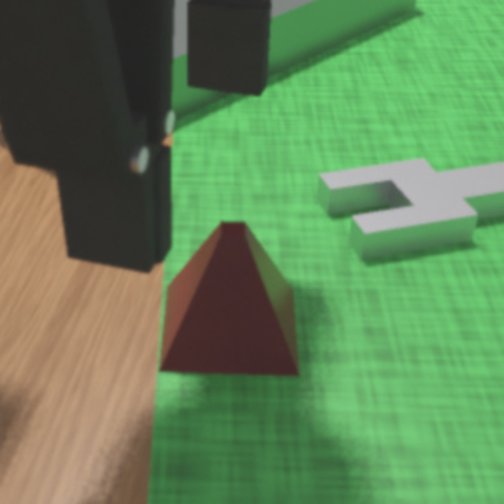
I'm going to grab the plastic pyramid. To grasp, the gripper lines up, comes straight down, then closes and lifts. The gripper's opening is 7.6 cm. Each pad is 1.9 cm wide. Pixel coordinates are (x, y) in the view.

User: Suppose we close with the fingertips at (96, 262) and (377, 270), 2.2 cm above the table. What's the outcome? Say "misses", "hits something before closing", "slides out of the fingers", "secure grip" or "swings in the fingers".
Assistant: secure grip
